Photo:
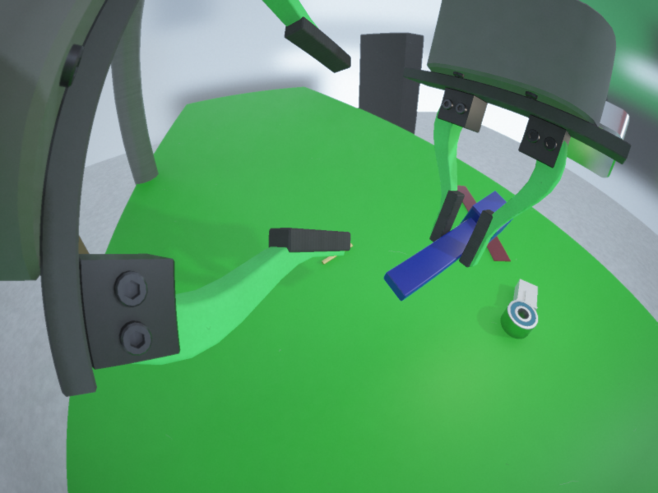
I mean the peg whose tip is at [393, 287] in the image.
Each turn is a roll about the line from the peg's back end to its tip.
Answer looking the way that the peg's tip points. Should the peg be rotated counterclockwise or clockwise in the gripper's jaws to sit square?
Clockwise
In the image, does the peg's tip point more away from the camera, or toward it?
Toward
